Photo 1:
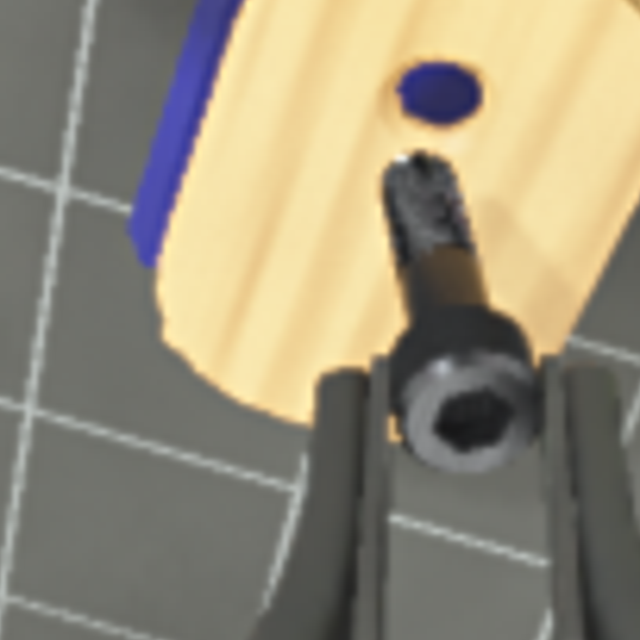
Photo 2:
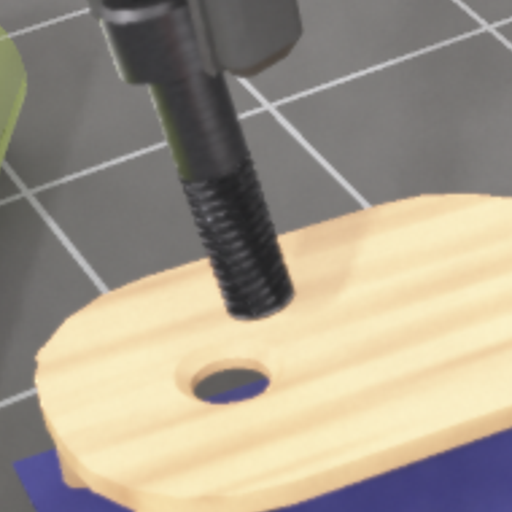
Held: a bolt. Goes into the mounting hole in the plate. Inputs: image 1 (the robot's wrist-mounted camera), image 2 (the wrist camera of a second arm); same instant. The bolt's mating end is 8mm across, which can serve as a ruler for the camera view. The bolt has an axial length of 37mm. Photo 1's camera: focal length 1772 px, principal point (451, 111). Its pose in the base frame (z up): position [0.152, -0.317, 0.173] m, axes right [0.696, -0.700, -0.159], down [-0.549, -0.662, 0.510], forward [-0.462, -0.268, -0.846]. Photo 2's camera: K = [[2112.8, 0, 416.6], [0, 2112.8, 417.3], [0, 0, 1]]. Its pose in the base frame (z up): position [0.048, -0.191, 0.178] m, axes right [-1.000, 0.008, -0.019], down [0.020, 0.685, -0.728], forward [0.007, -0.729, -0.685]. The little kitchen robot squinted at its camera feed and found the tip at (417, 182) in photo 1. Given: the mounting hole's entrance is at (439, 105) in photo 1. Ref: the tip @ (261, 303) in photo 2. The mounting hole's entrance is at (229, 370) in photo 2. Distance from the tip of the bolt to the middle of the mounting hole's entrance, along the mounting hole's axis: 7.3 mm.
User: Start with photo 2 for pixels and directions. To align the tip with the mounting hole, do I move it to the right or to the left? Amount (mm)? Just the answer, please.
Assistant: Left, 4.5 mm
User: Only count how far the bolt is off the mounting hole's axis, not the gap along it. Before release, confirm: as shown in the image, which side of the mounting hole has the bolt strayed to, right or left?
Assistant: Right
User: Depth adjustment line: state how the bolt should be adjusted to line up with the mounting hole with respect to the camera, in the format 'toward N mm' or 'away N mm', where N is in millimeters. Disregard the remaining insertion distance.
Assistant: toward 1.2 mm
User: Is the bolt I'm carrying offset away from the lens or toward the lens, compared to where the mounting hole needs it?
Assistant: It's offset away from the lens.
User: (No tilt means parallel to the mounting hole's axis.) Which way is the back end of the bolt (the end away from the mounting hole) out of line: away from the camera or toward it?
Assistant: Away from the camera
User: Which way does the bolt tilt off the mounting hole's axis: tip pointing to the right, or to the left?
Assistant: Right
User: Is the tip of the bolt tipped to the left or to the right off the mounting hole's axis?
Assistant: Right
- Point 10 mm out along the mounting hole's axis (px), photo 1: (434, 162)
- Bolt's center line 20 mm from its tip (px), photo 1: (444, 299)
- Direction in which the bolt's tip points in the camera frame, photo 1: [-0.14, -0.48, 0.87]
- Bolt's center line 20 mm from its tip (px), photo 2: (206, 139)
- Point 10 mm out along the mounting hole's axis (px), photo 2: (217, 294)
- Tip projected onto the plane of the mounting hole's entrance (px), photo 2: (269, 358)
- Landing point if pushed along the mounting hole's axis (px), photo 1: (422, 140)
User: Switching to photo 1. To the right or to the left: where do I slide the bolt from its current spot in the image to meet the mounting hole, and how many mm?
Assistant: To the right, 1.4 mm
